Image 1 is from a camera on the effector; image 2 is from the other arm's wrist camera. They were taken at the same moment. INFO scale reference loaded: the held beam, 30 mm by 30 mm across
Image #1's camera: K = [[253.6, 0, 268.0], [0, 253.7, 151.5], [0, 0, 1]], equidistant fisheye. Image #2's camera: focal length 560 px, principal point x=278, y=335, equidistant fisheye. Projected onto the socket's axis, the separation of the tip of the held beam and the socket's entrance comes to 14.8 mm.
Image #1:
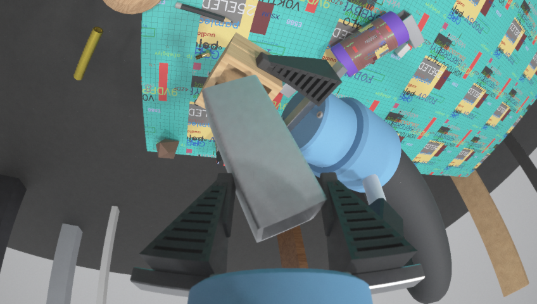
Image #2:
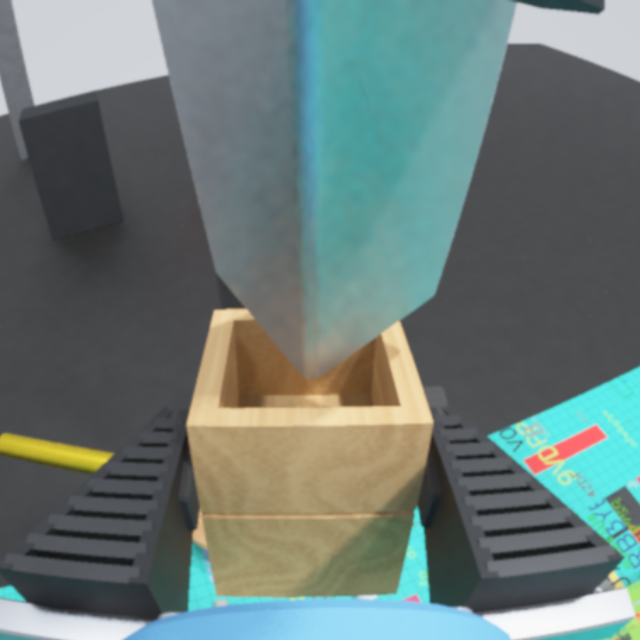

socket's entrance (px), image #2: x=307, y=358
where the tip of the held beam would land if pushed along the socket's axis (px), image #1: x=234, y=88
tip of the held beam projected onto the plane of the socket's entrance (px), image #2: x=323, y=347
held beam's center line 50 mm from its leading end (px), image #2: x=328, y=30

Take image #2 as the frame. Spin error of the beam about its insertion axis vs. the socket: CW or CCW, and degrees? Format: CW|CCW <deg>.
CCW 36
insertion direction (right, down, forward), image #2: [0.02, 0.86, 0.50]

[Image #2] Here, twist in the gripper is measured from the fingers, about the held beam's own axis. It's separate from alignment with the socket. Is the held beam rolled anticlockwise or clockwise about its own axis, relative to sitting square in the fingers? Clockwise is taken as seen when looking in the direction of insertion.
clockwise
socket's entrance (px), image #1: x=237, y=95
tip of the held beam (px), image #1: x=231, y=100
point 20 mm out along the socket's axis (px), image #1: x=233, y=112
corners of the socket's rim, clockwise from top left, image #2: x=233, y=319, x=377, y=318, x=401, y=406, x=217, y=408
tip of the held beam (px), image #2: x=324, y=277
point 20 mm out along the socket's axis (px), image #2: x=308, y=259

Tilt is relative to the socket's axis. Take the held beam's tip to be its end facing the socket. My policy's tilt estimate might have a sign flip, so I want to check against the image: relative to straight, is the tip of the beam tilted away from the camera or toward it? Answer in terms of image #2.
The tip is tilted away from the camera.

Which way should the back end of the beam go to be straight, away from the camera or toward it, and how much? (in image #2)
Away from the camera, 31 degrees.

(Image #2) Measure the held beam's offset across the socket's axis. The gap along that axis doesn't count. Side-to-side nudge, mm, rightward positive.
-3 mm

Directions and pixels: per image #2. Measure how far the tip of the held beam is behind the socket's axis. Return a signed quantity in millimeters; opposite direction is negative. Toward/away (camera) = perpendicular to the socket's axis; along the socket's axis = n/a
4

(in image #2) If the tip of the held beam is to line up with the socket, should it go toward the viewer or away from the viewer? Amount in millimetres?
toward, 4 mm

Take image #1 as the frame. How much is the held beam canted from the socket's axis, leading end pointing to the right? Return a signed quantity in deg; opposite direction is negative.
-28

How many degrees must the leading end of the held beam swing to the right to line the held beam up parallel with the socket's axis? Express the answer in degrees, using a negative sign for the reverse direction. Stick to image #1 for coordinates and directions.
28
